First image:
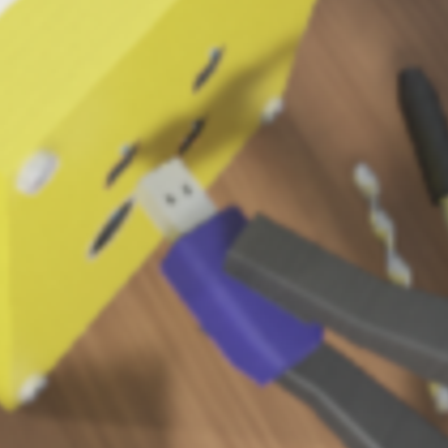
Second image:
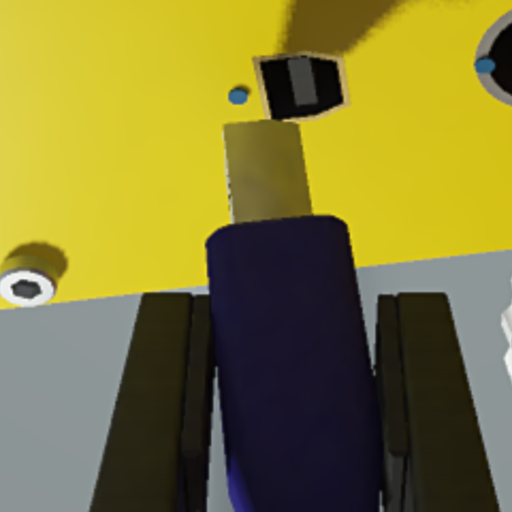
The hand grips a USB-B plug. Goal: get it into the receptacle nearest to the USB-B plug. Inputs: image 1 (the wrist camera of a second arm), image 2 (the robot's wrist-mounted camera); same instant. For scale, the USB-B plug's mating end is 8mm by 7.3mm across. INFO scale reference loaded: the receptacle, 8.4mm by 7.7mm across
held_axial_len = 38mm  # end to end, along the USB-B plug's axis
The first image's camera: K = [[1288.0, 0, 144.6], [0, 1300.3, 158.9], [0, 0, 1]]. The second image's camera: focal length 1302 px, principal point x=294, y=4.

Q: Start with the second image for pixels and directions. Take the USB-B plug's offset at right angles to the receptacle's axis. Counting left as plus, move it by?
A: -4.4 mm
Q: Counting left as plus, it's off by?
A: 4.4 mm
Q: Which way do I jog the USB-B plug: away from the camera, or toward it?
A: toward
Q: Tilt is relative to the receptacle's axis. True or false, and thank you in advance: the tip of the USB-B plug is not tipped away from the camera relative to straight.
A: True
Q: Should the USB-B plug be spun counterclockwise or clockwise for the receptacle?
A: Counterclockwise
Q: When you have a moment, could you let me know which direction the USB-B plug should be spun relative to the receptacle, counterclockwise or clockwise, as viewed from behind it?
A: Counterclockwise
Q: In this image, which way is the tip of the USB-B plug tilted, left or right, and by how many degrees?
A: Left, 5.4 degrees
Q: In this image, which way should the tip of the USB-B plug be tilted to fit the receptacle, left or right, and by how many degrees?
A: Right, 5.4 degrees
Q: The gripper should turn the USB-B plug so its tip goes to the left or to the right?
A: So the tip goes to the right.
